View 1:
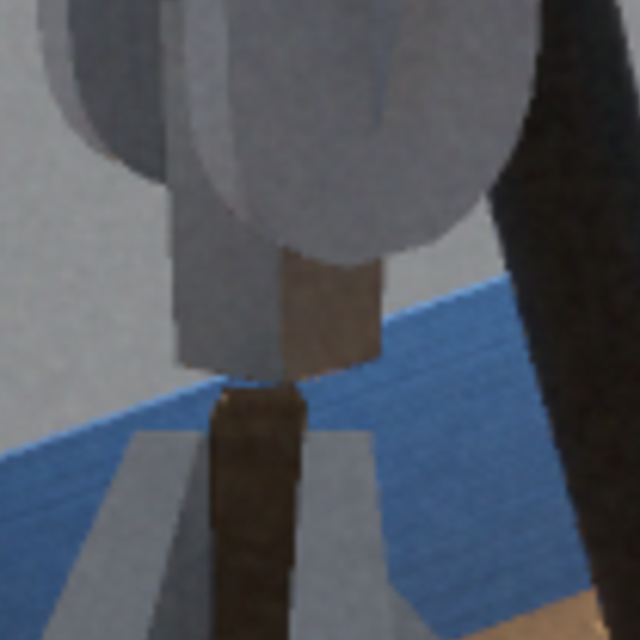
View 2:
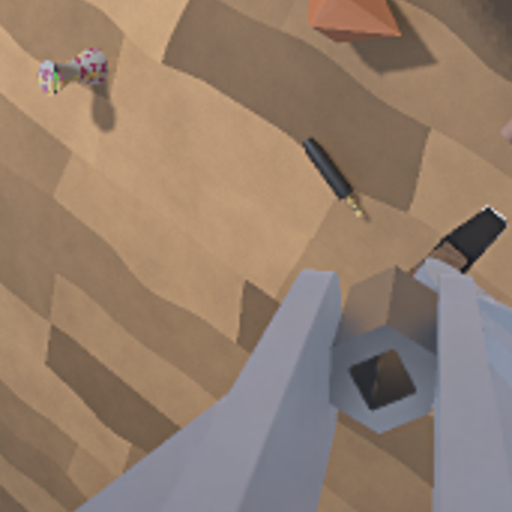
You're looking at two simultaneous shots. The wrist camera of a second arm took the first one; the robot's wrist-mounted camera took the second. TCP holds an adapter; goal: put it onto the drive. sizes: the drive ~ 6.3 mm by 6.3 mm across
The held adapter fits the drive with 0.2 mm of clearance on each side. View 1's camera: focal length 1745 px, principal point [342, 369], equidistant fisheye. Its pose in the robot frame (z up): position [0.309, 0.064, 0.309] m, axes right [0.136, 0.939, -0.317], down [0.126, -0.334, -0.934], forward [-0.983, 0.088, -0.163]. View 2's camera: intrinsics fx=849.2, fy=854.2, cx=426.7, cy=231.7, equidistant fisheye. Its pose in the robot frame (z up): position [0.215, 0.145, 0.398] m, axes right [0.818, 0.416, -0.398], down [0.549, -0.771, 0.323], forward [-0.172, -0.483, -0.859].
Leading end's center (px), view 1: [277, 340]
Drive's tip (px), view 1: [258, 392]
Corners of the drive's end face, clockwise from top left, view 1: [222, 384], [299, 384], [297, 401], [217, 401]
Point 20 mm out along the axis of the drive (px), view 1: [256, 90]
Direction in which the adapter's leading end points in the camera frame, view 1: [0.01, 0.91, 0.42]
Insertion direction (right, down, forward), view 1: [0.00, 0.98, 0.20]
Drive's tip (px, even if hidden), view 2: [391, 312]
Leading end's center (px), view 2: [392, 312]
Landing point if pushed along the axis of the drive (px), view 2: [397, 308]
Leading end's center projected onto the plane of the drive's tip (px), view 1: [277, 393]

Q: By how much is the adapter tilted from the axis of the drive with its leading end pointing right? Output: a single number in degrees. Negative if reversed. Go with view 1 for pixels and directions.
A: 1

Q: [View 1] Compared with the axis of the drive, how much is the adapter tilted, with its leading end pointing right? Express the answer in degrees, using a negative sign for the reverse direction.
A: 1

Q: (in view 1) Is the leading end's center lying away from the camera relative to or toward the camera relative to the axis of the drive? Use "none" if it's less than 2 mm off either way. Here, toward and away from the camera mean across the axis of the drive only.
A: none

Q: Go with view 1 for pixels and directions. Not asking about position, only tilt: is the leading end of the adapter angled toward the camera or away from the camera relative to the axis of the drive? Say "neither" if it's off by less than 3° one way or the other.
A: Away

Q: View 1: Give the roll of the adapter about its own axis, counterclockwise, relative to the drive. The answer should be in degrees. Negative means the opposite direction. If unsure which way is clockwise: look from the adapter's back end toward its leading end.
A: -26

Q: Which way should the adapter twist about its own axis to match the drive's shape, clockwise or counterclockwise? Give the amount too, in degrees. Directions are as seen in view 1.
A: 26° counterclockwise

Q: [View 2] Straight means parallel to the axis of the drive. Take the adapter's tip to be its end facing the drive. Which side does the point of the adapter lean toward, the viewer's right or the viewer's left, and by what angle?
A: The viewer's left, 10°

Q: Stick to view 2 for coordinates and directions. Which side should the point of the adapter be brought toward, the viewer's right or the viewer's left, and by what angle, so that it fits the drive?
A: The viewer's right, 10°
